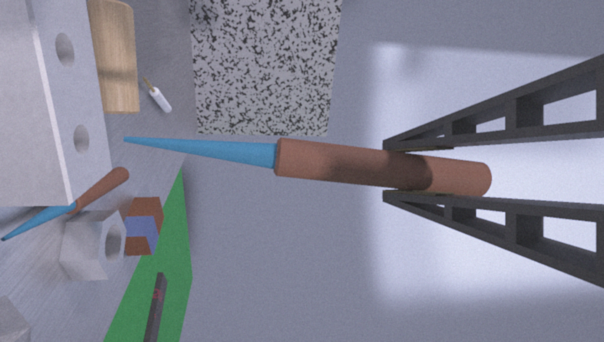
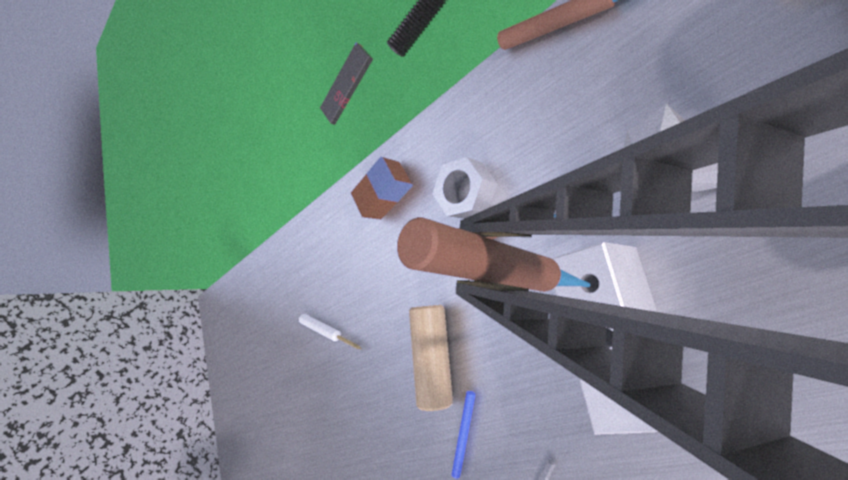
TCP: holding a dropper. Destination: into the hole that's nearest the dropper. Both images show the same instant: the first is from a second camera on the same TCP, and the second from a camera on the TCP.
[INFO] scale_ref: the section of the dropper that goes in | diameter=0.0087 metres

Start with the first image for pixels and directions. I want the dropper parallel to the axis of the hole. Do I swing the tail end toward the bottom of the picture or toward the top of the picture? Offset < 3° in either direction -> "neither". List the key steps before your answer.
Tip at (124, 139)
50 mm back along its center line: (283, 157)
If it were straight, that would be at (283, 141)
The difference has a component of 15.6 px toward the bottom of the picture
At about 2.97 px/mm, that's 15.6 / 2.97 = 5.3 mm
Its tail end leans asin(5.3 / 50) = 6° that way, so its tip points toward the top of the picture
=> Up

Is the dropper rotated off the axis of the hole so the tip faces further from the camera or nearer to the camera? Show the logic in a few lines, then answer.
If it were straight, the dropper would be seen about 70° from end-on
It's seen about 68° from end-on
Its tail end leans 70 - 68 = 2° nearer to the camera, so its tip points further from the camera
=> Further

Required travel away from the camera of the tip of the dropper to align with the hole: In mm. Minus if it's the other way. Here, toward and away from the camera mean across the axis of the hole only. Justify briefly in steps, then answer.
The first image: tip at (124, 139), hole at (81, 139)
The second image: tip at (588, 284), hole at (589, 283)
Let g be the gap along the axis, d the offset away from the first image's camera, and s the offset downward in the first image
s ≈ -0.4 mm
In the first image it looks 10.9 mm out along the axis: 0.9 g + 0.43 d = 10.9
In the second image it looks 0.7 mm out along the axis: 0.34 g + 0.94 d - 0.06 s = 0.7
Solving: g = 14.2 mm, d = -4.4 mm
=> 4.4
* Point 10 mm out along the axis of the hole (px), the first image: (115, 140)
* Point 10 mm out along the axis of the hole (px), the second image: (581, 283)
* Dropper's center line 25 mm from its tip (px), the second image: (567, 279)
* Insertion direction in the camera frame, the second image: [0.65, 0.06, 0.76]
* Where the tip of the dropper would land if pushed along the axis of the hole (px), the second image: (599, 284)
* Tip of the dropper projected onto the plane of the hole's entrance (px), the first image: (73, 138)
